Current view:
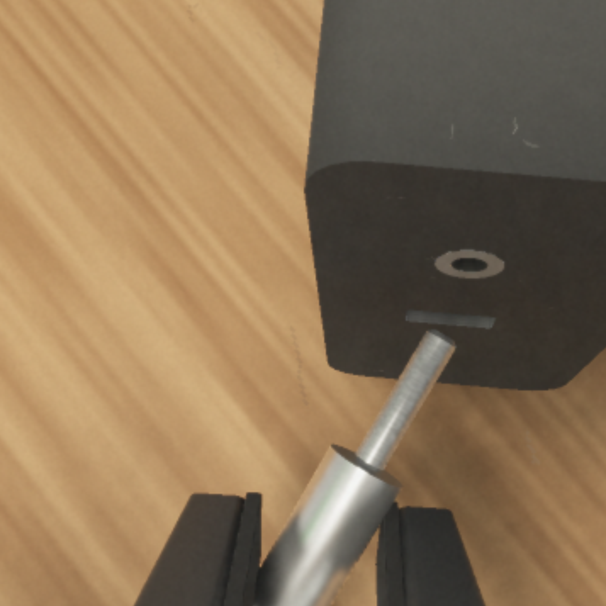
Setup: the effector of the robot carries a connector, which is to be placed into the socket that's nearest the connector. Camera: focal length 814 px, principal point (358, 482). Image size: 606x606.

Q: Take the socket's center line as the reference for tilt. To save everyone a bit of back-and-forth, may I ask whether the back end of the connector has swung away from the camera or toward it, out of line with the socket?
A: Away

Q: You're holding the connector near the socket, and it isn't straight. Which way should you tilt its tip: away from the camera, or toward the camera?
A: away

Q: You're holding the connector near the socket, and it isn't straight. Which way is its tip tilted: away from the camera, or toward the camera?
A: toward

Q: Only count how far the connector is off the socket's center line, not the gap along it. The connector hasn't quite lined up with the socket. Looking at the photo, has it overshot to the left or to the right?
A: It has overshot to the left.

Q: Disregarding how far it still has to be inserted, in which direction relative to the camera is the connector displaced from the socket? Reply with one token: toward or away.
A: away

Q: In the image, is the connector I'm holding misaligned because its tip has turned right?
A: Yes

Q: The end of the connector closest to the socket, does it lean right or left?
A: It leans right.

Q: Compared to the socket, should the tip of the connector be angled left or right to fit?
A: Left.
